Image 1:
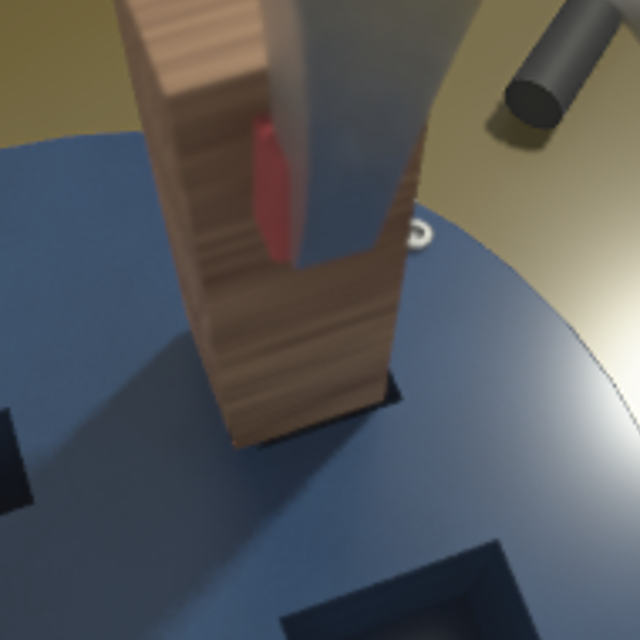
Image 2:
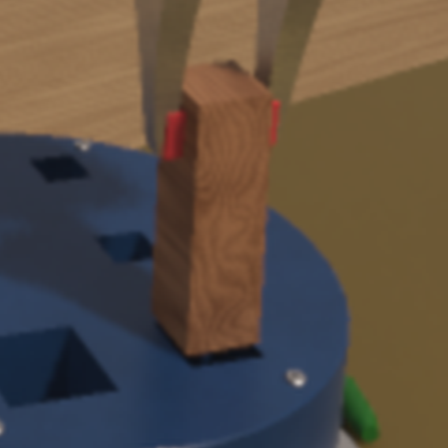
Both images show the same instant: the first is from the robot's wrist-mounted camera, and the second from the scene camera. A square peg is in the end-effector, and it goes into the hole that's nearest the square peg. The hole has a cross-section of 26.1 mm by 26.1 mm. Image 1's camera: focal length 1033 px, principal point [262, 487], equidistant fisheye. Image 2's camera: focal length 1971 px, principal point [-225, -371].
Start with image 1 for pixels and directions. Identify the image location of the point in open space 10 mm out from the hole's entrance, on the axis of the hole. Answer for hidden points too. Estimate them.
[300, 330]
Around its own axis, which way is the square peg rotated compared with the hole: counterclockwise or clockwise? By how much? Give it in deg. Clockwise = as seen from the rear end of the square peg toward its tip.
0°
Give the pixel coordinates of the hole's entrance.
[301, 358]
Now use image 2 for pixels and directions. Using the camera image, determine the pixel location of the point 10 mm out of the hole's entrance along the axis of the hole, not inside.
[210, 311]
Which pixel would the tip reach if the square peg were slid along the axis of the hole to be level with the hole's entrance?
[203, 334]
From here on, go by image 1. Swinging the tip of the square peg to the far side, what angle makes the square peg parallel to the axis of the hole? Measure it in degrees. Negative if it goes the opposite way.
-1
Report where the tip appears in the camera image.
[283, 357]
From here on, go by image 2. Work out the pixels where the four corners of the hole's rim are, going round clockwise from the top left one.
[153, 323], [225, 312], [265, 356], [190, 368]
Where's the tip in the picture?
[204, 327]
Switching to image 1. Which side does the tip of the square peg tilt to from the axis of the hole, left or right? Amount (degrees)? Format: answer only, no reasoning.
0°
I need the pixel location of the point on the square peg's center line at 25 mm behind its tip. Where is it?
[279, 282]
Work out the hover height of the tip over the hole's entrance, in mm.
3
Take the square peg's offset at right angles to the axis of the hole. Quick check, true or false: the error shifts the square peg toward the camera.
True
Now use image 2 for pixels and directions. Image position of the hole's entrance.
[208, 339]
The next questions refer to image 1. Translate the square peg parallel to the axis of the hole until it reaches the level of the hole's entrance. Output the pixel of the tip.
[283, 364]
